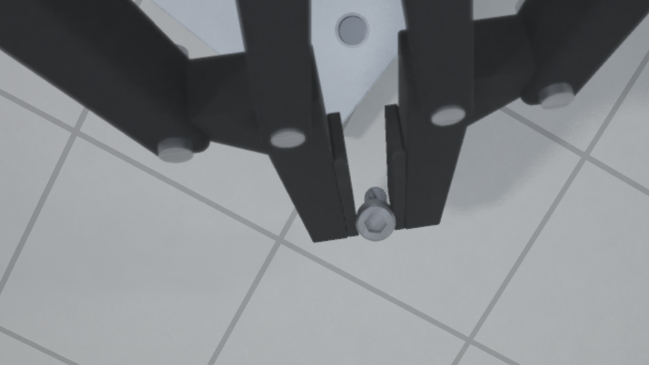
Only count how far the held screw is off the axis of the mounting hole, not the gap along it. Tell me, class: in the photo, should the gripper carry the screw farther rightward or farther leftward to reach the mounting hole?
It should carry it farther leftward.

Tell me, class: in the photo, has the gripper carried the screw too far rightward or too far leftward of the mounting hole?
It has carried it too far rightward.

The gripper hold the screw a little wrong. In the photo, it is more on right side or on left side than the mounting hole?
Right side

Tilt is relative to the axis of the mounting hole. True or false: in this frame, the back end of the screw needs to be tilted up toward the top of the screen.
True

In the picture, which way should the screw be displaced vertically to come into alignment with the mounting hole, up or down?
Up
